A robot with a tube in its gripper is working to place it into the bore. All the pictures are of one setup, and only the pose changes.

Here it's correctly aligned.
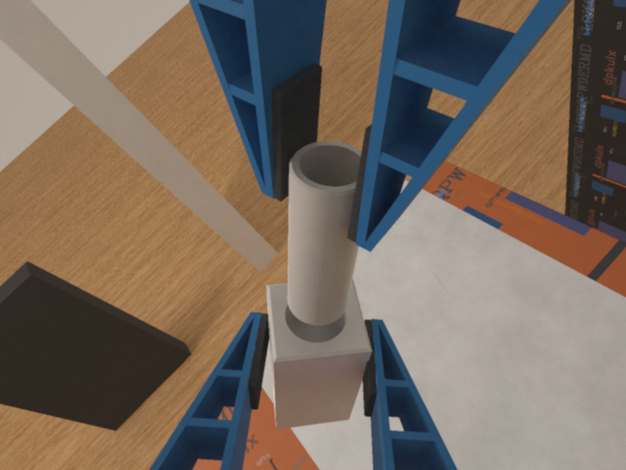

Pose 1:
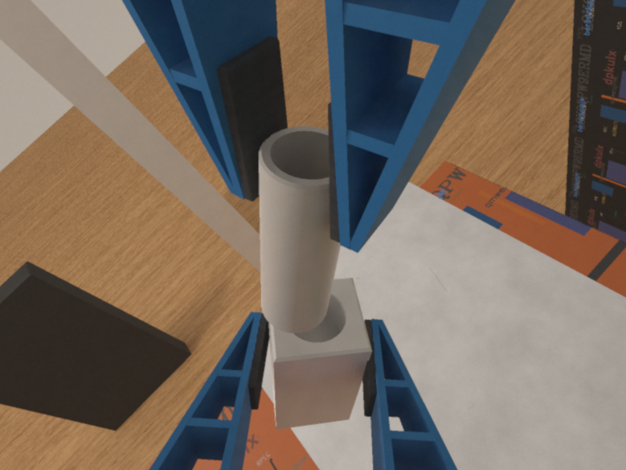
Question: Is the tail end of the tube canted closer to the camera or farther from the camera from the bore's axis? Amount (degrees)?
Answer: 1° closer
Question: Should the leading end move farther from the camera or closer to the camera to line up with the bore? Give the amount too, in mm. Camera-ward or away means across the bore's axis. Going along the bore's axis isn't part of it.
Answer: 7.8 mm farther
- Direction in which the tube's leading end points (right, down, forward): [-0.08, 0.65, 0.75]
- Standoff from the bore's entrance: 17.2 mm

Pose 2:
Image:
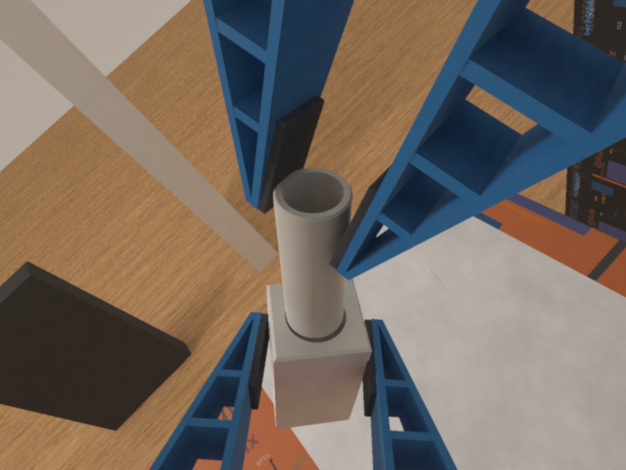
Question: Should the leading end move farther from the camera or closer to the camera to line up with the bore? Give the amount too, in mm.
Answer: 0.2 mm closer
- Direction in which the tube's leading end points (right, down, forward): [0.01, 0.67, 0.74]
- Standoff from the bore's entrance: 0.9 mm

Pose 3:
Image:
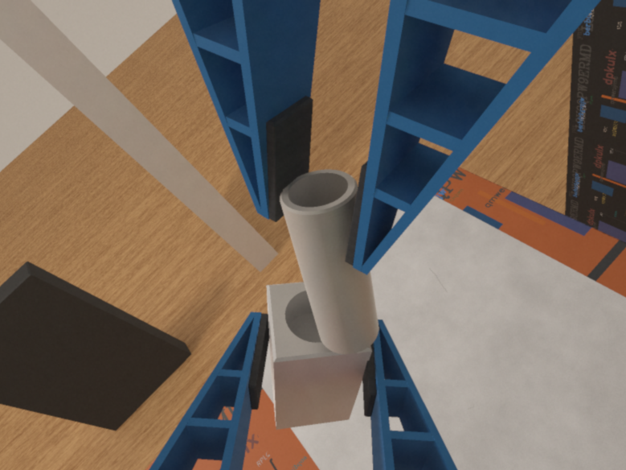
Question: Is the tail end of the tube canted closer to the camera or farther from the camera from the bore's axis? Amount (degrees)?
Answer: 7° farther
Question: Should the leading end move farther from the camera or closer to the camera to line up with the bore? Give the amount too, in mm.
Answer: 4.4 mm farther
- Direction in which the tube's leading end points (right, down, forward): [0.19, 0.76, 0.62]
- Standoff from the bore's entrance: 2.7 mm

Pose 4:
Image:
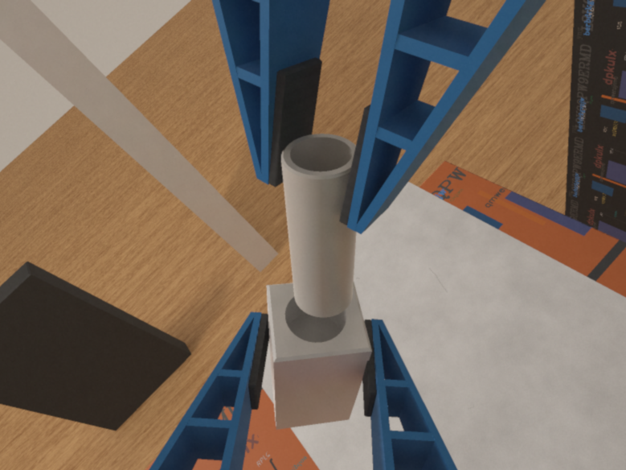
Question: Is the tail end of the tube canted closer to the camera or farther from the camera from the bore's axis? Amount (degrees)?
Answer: 3° farther
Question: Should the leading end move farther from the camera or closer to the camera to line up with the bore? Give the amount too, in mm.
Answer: 3.5 mm closer
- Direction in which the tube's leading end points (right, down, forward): [0.03, 0.71, 0.70]
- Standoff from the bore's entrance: 6.8 mm

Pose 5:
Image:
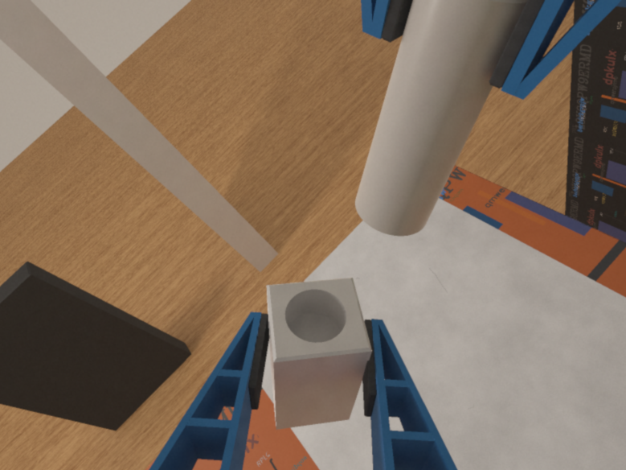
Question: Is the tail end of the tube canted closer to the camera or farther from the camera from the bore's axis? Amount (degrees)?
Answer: 1° farther
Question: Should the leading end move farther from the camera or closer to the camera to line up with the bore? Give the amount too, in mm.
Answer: 6.1 mm closer
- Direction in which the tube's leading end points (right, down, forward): [-0.14, 0.66, 0.74]
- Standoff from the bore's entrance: 42.6 mm
